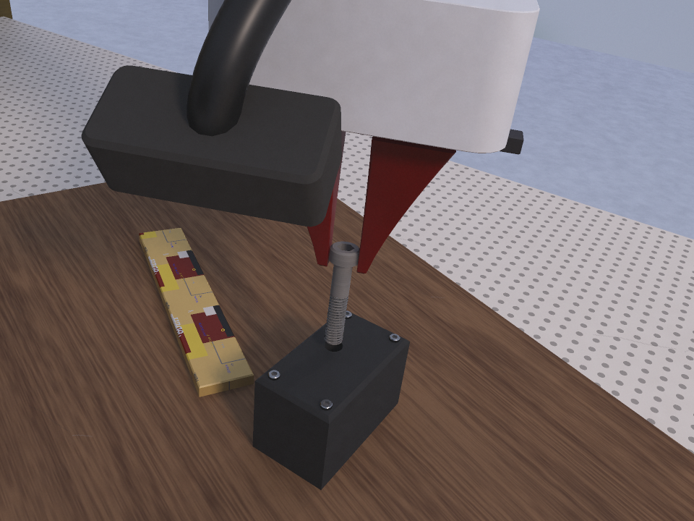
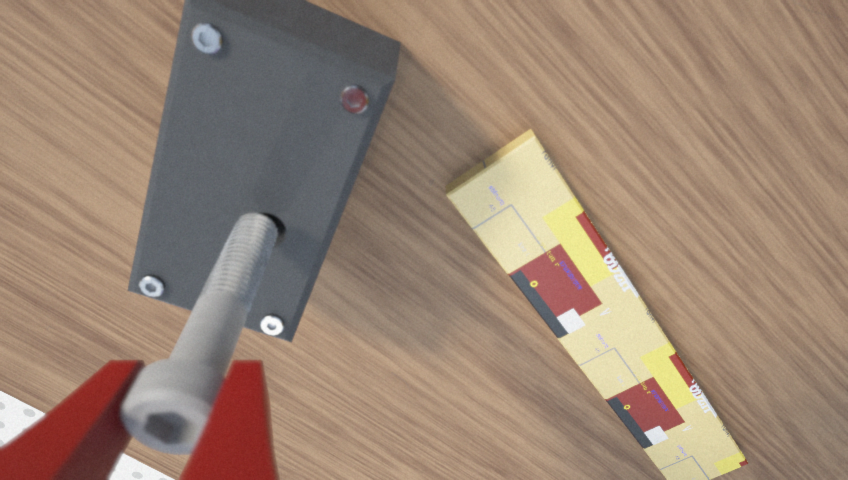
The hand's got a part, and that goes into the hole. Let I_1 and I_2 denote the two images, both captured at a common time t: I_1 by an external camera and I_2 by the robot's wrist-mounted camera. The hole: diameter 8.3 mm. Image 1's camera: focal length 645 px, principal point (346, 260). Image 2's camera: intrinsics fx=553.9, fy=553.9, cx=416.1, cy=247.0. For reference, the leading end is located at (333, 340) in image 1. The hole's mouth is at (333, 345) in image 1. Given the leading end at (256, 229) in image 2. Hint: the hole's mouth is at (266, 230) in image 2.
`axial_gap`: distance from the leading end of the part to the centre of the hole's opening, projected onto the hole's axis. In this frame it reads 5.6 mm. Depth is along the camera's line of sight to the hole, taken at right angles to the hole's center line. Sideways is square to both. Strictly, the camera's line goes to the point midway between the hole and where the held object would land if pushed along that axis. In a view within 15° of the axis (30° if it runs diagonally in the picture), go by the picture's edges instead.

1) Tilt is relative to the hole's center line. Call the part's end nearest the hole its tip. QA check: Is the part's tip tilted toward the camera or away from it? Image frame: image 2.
The tip is tilted 5° toward the camera.
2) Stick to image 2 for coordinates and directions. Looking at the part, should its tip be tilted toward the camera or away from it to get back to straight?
away
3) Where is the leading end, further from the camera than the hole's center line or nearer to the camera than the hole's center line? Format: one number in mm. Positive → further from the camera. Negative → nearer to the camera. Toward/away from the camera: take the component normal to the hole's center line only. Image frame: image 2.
-2.7
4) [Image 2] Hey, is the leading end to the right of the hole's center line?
no
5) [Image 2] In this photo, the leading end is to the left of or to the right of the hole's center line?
left
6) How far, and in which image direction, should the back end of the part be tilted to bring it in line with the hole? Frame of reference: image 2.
3° to the left
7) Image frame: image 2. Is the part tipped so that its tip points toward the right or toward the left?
Its tip points toward the left.
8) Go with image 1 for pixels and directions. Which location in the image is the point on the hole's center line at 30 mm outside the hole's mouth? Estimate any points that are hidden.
(340, 289)
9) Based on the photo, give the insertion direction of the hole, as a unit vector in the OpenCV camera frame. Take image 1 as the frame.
[-0.10, 0.84, 0.53]
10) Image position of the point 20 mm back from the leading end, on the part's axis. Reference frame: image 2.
(227, 298)
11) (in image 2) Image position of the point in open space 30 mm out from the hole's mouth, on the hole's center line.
(220, 321)
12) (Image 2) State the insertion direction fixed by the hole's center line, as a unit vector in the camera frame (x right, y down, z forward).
[0.00, -0.49, 0.87]
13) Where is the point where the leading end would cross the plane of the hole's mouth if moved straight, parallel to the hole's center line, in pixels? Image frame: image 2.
(263, 216)
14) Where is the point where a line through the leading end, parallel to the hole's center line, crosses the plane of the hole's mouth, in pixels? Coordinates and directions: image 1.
(332, 350)
